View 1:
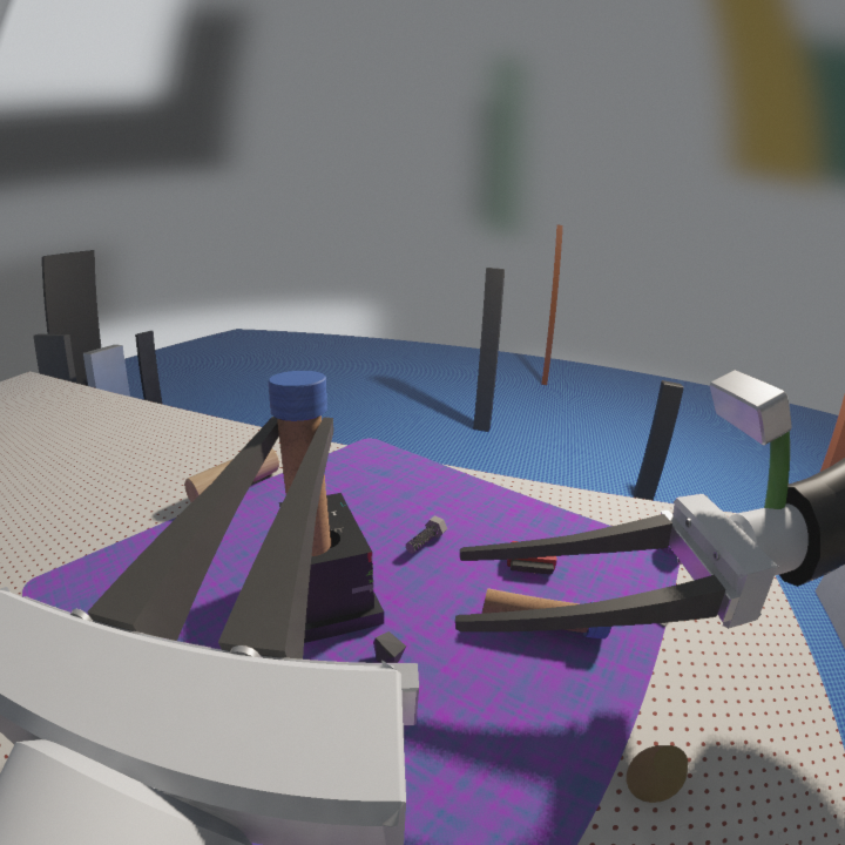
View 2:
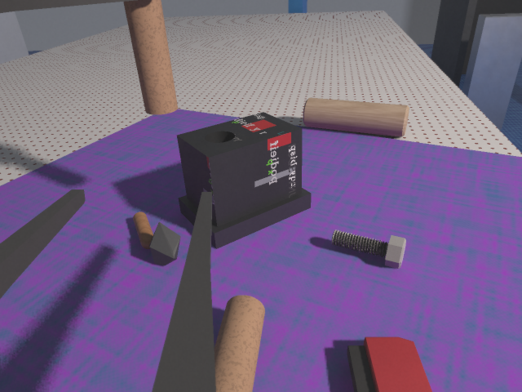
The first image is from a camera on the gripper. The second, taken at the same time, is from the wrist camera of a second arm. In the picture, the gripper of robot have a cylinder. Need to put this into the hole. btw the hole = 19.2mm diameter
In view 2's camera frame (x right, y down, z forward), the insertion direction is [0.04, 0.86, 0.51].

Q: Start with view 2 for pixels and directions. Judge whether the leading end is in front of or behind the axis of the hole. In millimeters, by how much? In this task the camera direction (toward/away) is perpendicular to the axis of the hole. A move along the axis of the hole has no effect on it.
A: in front, 1.0 mm
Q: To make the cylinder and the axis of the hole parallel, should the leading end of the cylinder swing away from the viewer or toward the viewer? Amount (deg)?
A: 0°
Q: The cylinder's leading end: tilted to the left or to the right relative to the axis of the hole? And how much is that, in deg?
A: 0°
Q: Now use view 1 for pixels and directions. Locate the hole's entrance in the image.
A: (324, 538)
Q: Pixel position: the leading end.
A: (311, 544)
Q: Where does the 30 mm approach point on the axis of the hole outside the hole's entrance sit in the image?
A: (320, 496)
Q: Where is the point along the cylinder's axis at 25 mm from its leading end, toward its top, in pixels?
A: (306, 502)
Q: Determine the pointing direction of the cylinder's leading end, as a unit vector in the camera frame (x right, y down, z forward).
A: [-0.04, 0.93, 0.37]
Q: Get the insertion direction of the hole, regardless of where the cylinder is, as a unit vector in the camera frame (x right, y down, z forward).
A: [-0.04, 0.93, 0.37]
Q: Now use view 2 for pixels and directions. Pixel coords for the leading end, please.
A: (161, 109)
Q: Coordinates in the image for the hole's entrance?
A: (219, 136)
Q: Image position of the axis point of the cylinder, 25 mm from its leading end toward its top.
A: (154, 66)
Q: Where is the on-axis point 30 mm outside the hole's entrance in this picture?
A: (214, 89)
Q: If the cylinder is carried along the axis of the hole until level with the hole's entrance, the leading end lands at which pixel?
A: (167, 143)
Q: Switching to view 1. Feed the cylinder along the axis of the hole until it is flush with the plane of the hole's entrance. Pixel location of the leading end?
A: (316, 575)
